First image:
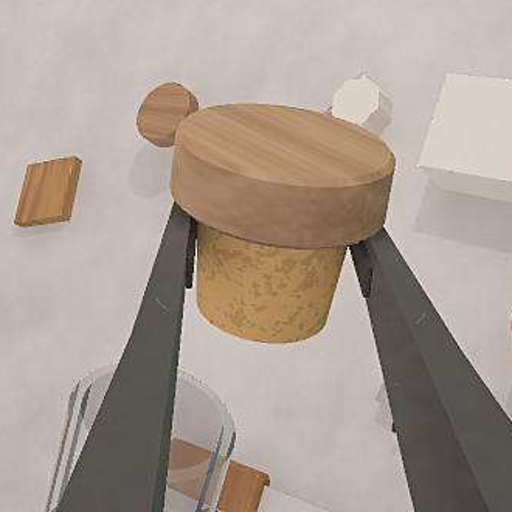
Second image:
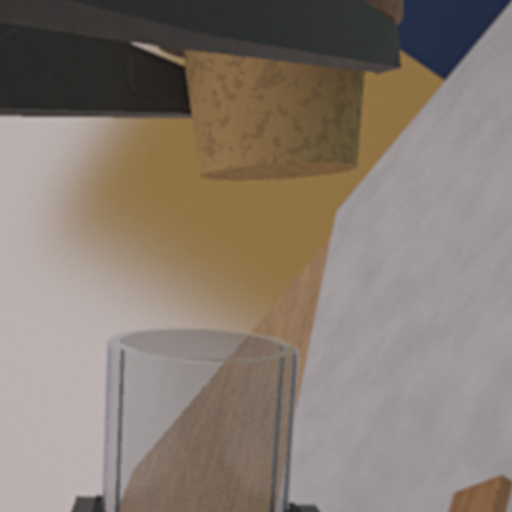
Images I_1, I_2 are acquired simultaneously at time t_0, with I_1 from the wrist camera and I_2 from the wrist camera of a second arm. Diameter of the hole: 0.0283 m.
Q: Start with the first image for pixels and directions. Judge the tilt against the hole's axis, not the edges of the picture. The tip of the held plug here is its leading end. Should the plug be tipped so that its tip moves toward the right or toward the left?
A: Its tip should move toward the left.

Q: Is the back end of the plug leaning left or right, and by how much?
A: Left, 7°

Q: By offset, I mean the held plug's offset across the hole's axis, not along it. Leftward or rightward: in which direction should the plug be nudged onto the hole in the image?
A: Leftward
